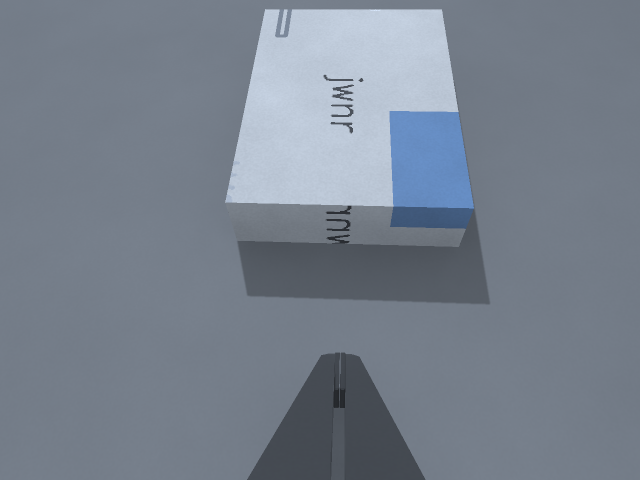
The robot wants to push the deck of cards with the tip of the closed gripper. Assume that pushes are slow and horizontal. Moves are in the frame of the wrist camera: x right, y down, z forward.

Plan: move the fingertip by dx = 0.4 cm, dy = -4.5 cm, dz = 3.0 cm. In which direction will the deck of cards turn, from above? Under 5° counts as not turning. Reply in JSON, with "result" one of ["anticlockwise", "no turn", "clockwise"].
{"result": "no turn"}
